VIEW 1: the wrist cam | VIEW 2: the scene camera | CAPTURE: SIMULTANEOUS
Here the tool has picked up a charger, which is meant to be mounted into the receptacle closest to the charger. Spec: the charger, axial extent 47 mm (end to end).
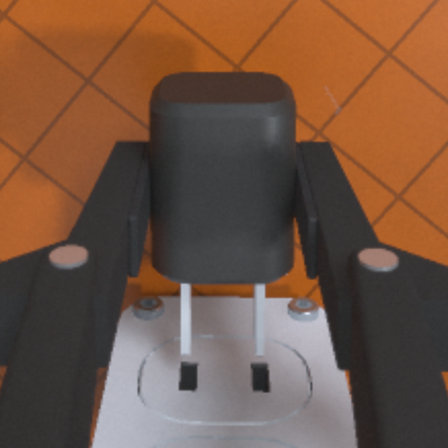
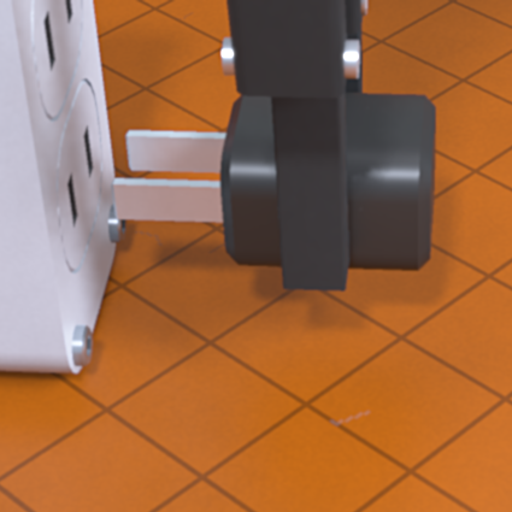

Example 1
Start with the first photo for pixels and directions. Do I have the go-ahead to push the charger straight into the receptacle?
Yes. It's lined up and straight, so slide it straight in.
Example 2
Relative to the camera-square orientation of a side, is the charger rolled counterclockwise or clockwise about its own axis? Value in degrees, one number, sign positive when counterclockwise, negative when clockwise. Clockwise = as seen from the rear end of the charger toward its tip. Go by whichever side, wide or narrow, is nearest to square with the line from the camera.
0.0
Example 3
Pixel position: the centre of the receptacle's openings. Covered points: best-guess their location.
(224, 376)
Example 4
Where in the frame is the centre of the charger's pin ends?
(222, 345)
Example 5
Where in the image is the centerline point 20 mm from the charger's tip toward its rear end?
(222, 238)
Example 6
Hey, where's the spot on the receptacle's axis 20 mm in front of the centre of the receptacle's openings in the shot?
(224, 271)
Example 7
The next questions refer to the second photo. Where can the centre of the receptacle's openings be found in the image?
(80, 175)
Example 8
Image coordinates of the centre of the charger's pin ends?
(121, 174)
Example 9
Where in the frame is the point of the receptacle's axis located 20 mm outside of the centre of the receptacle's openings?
(212, 179)
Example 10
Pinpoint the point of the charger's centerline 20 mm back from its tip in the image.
(252, 177)
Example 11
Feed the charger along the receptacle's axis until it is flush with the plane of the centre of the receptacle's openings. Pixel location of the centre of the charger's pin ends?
(80, 172)
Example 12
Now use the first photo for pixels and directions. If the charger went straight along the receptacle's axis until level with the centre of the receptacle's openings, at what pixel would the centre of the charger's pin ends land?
(222, 377)
